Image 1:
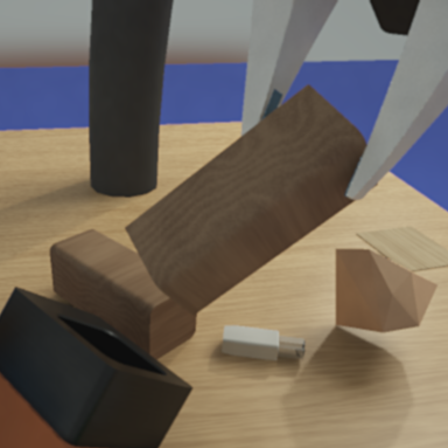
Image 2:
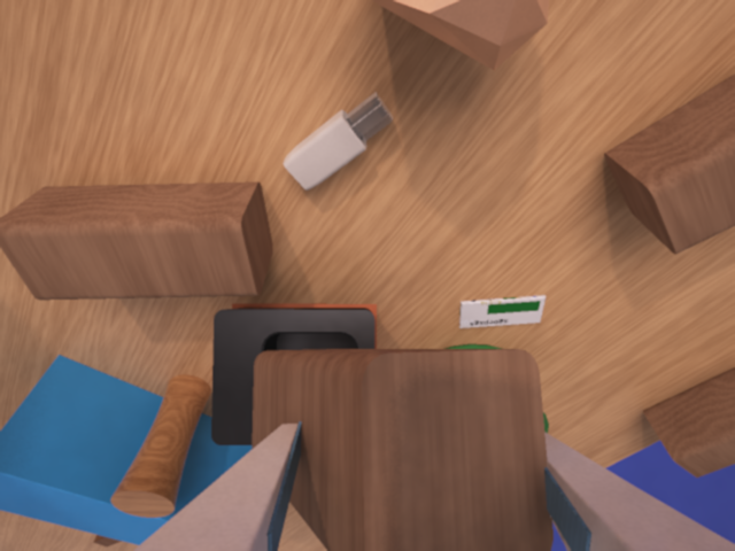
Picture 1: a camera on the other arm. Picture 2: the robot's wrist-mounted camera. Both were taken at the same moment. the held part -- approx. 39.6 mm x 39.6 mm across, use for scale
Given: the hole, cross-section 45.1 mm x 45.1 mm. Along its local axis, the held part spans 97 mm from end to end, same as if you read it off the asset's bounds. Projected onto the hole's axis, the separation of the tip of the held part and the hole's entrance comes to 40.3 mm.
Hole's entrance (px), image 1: [111, 344]
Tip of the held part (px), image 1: [160, 271]
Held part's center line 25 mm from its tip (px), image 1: [204, 238]
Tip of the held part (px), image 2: [305, 401]
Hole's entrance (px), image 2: [309, 380]
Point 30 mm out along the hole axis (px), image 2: [300, 395]
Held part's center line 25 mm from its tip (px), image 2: [327, 410]
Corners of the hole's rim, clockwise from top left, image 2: [263, 333], [356, 333], [356, 428], [262, 428]
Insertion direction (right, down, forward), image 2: [-0.01, 0.05, 1.00]
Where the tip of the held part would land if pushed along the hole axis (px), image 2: [316, 380]
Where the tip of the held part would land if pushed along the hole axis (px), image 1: [116, 348]
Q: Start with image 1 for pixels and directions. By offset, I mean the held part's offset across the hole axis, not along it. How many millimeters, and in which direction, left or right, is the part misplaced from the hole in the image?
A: 3 mm, right
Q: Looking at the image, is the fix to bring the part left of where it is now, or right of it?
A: The fix is to bring it left.
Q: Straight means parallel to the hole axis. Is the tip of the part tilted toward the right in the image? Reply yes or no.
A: no
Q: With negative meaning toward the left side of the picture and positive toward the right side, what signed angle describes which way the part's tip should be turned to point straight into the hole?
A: +23°
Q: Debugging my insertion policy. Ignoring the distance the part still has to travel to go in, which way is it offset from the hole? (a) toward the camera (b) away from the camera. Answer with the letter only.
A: a
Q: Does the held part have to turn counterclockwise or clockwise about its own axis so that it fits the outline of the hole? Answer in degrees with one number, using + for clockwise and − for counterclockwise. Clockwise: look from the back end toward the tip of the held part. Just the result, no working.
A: 0
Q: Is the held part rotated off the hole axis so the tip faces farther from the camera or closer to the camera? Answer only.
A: Farther
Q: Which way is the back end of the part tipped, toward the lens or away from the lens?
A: Toward the lens
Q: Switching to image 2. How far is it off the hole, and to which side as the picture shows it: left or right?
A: 4 mm to the right
